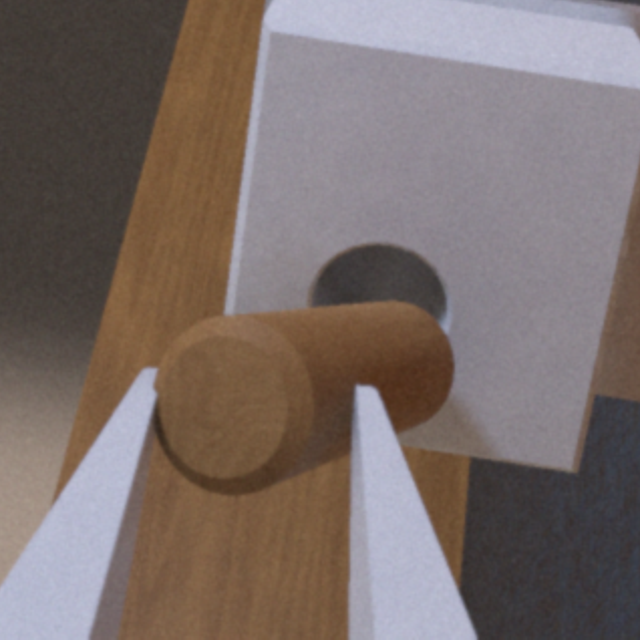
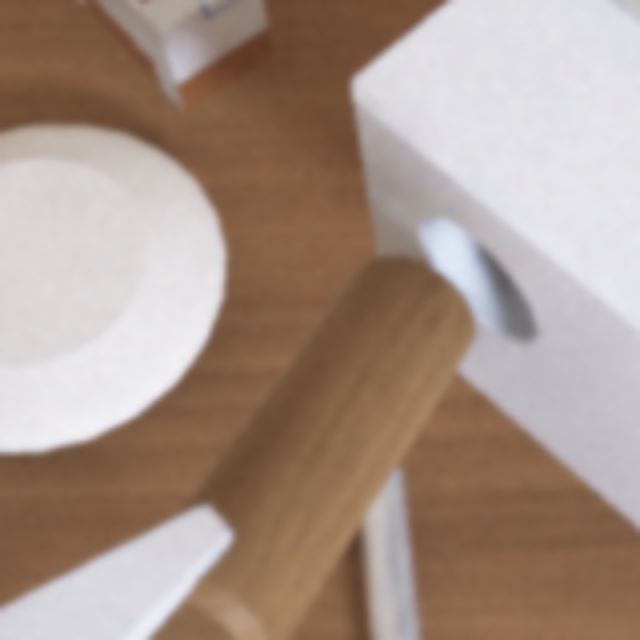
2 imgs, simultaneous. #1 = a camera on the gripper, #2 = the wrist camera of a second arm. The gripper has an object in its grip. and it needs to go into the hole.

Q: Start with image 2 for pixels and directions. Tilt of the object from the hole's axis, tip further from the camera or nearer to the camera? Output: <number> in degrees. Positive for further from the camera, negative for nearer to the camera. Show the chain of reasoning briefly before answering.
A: If it were straight, the object would be seen about 72° from end-on
It's seen about 47° from end-on
Its rear end leans 72 - 47 = 25° nearer to the camera, so its tip points further from the camera
Answer: 25
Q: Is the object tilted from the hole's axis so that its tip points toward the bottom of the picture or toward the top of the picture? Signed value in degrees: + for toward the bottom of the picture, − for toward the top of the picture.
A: -10
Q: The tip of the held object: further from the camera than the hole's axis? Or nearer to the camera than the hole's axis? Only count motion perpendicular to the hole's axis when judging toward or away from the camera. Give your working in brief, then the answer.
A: Image 2: tip at (419, 301), hole at (478, 282)
Image 1: tip at (397, 364), hole at (378, 310)
Let g be the gap along the axis, d the offset away from image 2's camera, and s the offset downward in image 2
s ≈ -3.2 mm
In image 2 it looks 7.4 mm out along the axis: 0.94 g + 0.34 d = 7.4
In image 1 it looks 3.2 mm across the axis (right is positive): 0.89 d + 0.47 s = 3.2
Solving: g = 6.0 mm, d = 5.3 mm
Answer: Further
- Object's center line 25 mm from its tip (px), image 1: (339, 378)
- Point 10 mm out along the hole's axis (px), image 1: (376, 341)
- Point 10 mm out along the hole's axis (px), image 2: (423, 331)
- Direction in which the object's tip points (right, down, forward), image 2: [0.37, -0.59, 0.72]
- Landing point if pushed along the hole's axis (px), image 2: (451, 273)
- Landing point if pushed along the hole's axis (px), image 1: (398, 345)
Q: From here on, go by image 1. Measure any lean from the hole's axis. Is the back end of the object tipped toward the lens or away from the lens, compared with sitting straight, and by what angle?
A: Toward the lens, 23°
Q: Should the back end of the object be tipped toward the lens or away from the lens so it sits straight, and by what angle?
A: Away from the lens, 23°
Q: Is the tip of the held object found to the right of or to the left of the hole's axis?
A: Right
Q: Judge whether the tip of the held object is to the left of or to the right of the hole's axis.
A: Right
